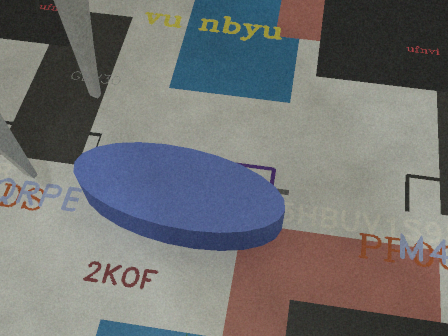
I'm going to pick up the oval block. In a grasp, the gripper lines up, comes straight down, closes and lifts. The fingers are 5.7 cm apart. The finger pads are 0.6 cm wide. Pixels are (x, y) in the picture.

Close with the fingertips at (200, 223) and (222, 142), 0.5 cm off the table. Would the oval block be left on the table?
Yes.
